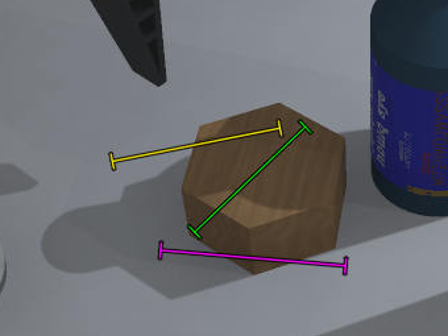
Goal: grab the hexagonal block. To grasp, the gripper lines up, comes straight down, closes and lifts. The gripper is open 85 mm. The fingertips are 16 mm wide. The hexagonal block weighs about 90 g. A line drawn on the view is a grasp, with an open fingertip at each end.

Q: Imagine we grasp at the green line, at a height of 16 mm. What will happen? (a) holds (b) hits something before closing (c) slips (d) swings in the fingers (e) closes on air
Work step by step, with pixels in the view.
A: Open fingertips: (194, 232) and (305, 126)
Way in: clear.
The fingers overlap it by 18 mm from their tips.
Width at the pads: 71 mm
Once gripped, the pads press on it head-on.
Weight: about 90 g
Center of mass: (267, 186), 10 mm horizontally from the middle of where it's gripped
The pads can hold that.
Answer: a
